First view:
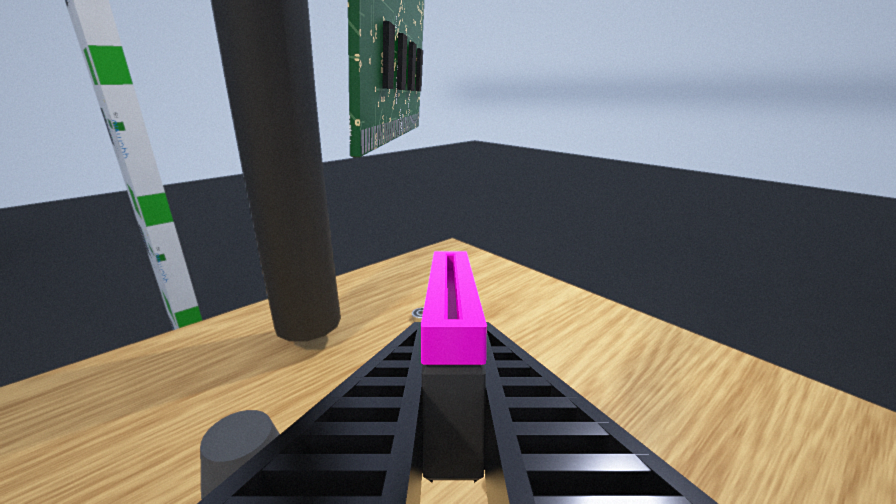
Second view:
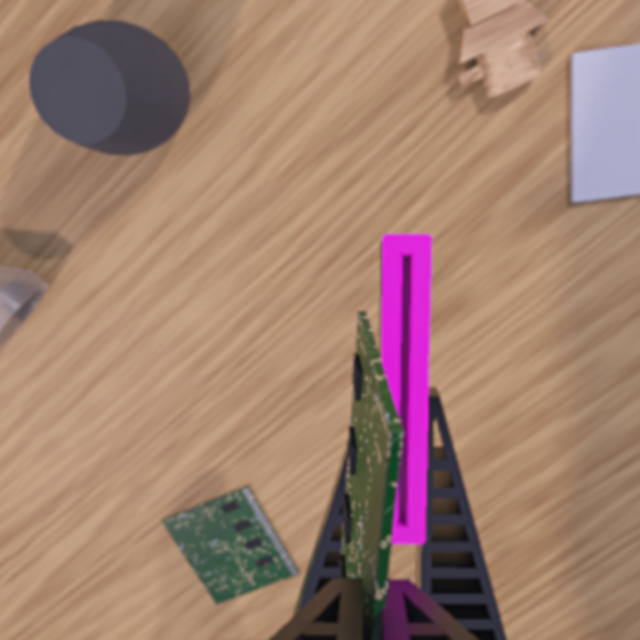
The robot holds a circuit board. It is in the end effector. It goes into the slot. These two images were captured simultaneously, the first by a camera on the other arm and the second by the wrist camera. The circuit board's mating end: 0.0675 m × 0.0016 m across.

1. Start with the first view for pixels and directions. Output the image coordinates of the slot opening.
(451, 276)
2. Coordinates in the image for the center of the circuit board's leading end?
(395, 136)
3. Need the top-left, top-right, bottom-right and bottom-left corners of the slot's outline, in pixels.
(447, 254), (453, 254), (459, 317), (447, 317)
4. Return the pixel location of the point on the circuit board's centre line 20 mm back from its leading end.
(398, 38)
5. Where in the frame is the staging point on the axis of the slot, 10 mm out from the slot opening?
(451, 239)
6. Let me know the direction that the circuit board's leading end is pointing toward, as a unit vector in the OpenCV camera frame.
[-0.07, 0.93, 0.37]
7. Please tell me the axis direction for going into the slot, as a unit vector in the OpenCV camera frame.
[0.00, 0.98, 0.18]
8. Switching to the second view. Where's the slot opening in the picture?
(404, 396)
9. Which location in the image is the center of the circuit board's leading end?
(350, 471)
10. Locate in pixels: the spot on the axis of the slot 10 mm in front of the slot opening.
(407, 403)
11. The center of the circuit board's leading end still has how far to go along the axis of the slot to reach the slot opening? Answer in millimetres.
34.9 mm
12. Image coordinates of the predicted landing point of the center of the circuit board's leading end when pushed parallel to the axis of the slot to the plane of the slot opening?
(353, 436)
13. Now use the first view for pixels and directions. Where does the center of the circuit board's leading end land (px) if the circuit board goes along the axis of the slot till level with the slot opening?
(399, 285)
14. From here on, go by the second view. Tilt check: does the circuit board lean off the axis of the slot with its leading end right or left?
Left
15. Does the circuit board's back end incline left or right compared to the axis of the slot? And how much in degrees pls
Right, 4 degrees
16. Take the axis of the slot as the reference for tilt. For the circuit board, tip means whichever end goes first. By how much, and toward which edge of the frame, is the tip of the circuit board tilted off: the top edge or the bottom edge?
11° toward the top edge
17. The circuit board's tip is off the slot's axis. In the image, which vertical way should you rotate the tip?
Down
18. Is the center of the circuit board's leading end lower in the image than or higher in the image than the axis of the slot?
Lower
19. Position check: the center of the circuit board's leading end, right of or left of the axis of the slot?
Left
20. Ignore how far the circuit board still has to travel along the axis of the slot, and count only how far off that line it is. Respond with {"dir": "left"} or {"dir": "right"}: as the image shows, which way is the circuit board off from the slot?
{"dir": "left"}
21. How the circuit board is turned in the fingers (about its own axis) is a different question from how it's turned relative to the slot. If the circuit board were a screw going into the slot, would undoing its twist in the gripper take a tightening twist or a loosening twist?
It would take a loosening twist of 4 degrees.
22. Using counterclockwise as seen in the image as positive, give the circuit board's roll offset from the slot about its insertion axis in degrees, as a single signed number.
-3
